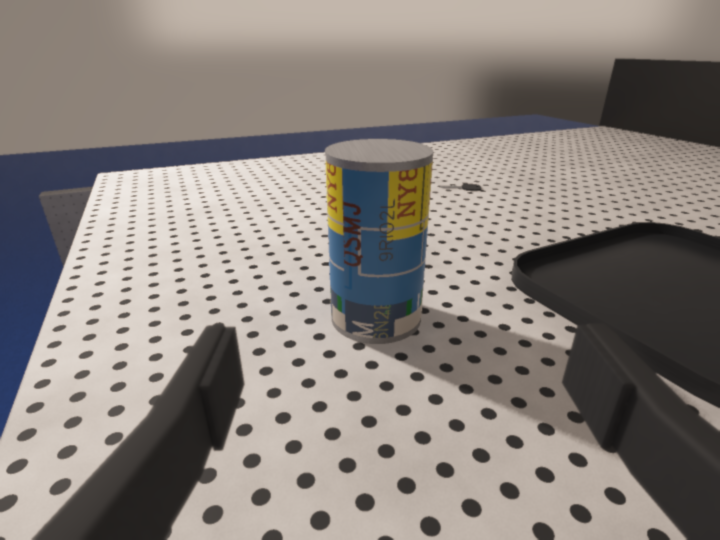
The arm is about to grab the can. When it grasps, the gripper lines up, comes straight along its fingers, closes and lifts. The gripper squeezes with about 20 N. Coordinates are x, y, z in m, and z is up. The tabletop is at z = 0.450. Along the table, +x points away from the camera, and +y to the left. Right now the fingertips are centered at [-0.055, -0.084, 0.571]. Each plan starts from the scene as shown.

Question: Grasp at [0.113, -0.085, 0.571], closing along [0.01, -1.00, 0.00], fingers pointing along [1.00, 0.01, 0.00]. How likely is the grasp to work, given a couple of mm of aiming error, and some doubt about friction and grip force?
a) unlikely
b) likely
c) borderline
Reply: a

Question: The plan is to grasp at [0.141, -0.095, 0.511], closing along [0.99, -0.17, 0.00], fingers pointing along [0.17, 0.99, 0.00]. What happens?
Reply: It's held firmly, and lifts cleanly.

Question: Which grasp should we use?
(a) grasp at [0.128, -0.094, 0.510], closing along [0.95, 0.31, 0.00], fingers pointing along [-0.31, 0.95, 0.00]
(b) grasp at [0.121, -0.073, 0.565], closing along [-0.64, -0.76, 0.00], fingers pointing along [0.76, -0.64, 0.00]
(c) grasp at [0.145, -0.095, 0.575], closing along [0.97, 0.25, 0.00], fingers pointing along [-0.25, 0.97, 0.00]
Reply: (c)
